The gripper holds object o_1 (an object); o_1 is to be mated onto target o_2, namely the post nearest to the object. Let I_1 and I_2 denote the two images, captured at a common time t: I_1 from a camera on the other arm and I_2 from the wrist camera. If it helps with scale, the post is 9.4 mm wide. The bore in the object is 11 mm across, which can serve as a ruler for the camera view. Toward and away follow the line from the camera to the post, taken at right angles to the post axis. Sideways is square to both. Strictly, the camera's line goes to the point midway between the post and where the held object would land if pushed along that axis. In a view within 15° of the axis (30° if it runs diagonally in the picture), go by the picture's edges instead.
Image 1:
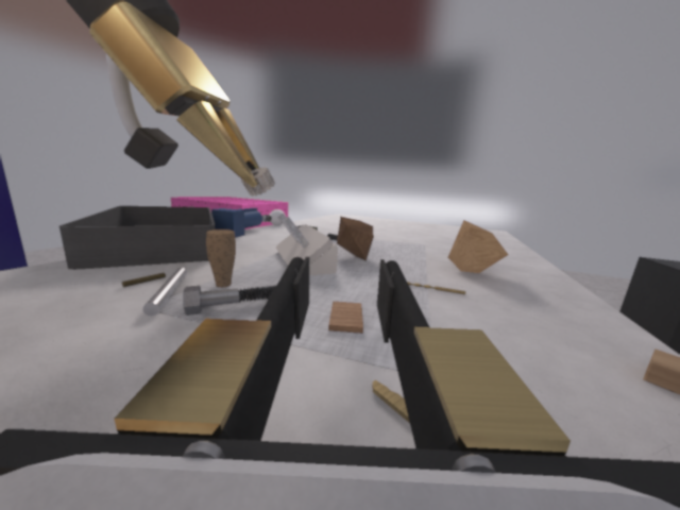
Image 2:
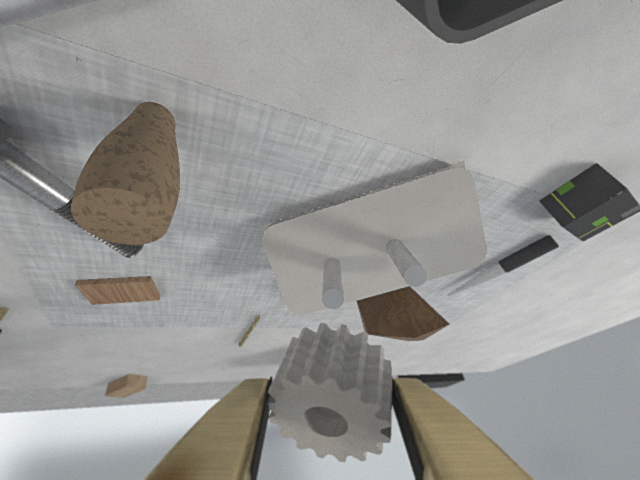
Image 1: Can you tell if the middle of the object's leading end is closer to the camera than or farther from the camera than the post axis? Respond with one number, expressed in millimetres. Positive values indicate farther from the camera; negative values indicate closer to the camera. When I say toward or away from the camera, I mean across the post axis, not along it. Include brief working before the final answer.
Image 1: leading end at (262, 188), post at (285, 219)
Image 2: leading end at (337, 364), post at (332, 299)
Let g be the gap along the axis, d the offset away from image 1's camera, and s the offset to the right in image 1
s ≈ 0.3 mm
In image 1 it looks 40.5 mm out along the axis: 0.98 g + 0.22 d = 40.5
In image 2 it looks 0.9 mm across the axis (right is positive): 0.98 d + 0.2 s = 0.9
Solving: g = 41.1 mm, d = 0.9 mm
Answer: 0.9

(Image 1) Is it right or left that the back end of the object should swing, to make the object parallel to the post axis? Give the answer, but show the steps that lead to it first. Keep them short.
Leading end at (262, 188)
10 mm back along its center line: (257, 180)
If it were straight, that would be at (256, 180)
The difference has a component of 1.2 px right
At about 0.94 px/mm, that's 1.2 / 0.94 = 1.3 mm
Its back end leans asin(1.3 / 10) = 7° that way, so its leading end points left
Answer: Left

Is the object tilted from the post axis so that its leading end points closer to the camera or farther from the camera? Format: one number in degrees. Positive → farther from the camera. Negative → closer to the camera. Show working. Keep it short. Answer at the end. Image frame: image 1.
If it were straight, the object would be seen about 85° from end-on
It's seen about 71° from end-on
Its back end leans 85 - 71 = 14° closer to the camera, so its leading end points farther from the camera
Answer: 14

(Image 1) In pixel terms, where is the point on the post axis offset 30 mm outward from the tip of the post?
(269, 197)

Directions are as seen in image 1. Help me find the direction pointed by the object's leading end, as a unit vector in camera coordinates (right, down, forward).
[0.32, 0.72, 0.62]

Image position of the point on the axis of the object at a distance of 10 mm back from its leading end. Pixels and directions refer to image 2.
(331, 395)

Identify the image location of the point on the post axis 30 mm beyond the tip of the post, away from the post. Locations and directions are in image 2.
(334, 341)

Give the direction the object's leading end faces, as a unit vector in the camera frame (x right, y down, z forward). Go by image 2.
[0.23, -0.43, 0.87]

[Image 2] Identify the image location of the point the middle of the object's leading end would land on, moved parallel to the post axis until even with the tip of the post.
(335, 299)

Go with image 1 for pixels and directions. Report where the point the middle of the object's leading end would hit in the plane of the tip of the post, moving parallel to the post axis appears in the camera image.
(285, 218)

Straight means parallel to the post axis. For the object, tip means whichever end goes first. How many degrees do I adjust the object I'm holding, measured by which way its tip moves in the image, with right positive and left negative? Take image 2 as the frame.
-12°

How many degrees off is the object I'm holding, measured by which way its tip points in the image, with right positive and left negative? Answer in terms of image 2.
12°
